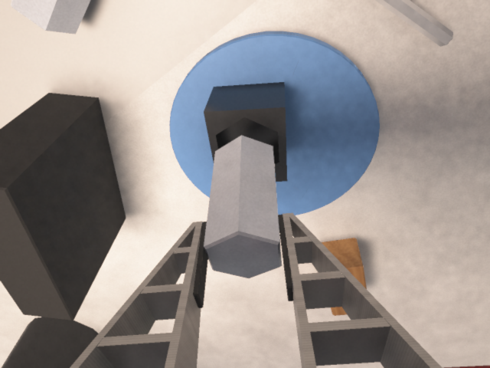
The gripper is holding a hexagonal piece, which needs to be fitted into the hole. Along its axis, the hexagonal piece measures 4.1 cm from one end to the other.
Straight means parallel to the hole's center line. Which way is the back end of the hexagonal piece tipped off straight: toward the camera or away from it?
The back end is tipped away from the camera.

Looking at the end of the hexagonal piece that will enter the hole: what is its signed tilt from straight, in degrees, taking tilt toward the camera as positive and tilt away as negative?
5.6°

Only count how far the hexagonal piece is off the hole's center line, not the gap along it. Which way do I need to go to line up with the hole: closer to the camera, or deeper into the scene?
Deeper into the scene.

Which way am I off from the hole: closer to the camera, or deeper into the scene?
Closer to the camera.

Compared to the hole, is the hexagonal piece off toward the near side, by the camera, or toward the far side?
Toward the near side, 1.1 mm.

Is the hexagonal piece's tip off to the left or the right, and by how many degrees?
The left, 4.5°
